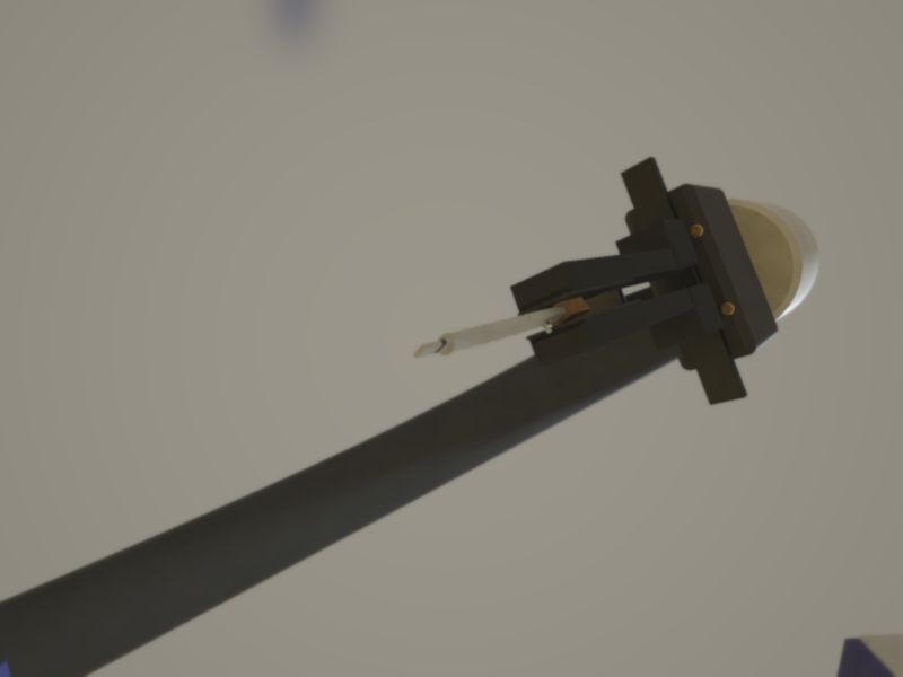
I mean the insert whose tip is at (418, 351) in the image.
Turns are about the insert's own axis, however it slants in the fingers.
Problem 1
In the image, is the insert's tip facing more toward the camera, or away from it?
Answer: Toward
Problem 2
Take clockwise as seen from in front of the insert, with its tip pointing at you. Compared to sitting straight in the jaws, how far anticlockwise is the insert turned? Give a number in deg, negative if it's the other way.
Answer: 18.6
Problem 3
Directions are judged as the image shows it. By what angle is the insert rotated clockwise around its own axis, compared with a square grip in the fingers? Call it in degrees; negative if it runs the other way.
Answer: -18.6
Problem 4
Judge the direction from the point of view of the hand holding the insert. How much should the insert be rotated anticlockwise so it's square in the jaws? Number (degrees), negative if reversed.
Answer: 18.6
